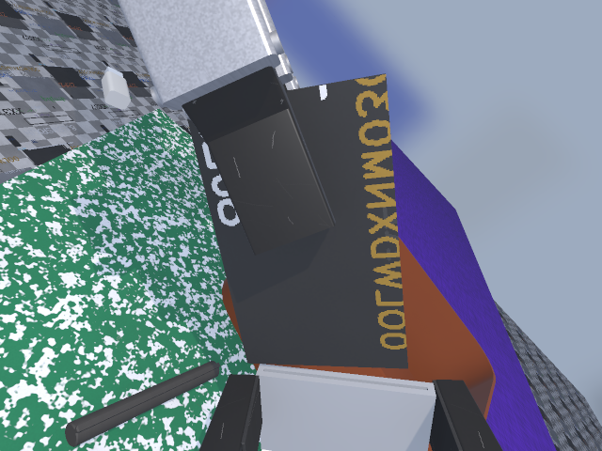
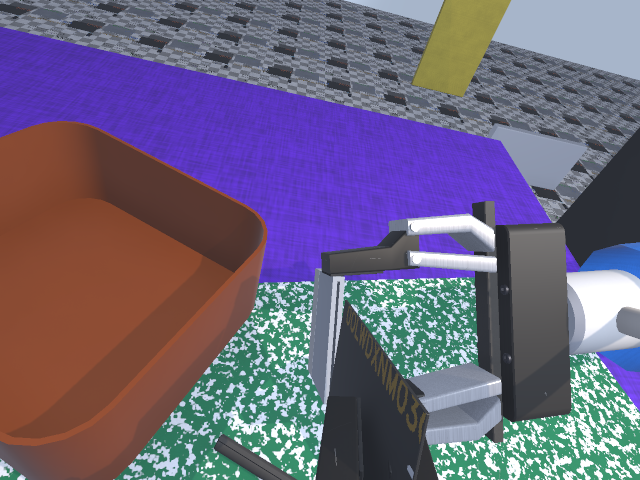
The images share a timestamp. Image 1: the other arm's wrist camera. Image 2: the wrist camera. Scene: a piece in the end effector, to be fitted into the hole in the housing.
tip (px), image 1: [323, 365]
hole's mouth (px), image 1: [342, 379]
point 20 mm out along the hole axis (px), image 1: [344, 329]
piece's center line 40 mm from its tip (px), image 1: [305, 255]
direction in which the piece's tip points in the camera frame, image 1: [0.15, 0.94, 0.32]
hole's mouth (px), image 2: [334, 340]
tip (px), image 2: [336, 358]
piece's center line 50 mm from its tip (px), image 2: [365, 426]
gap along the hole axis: 5.0 mm
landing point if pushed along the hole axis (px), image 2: [333, 354]
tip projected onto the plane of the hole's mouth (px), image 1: [323, 377]
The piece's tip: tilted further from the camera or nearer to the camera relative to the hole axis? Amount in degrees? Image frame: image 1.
nearer, 2 degrees
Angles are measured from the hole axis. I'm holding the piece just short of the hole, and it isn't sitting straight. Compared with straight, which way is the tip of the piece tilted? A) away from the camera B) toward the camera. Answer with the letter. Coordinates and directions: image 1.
B
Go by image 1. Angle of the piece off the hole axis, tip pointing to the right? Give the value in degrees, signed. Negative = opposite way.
8
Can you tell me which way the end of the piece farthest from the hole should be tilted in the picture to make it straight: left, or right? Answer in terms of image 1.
Right
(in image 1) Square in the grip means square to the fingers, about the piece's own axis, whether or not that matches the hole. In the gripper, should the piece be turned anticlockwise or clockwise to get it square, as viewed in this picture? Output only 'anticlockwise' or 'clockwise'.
anticlockwise
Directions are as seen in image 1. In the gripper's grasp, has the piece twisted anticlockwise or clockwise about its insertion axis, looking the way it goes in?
Clockwise
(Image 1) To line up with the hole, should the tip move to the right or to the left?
right
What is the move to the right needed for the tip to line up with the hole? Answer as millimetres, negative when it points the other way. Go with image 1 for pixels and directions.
6.5
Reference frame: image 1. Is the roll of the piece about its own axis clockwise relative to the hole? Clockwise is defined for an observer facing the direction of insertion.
yes
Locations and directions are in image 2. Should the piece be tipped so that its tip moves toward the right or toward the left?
Its tip should move toward the left.
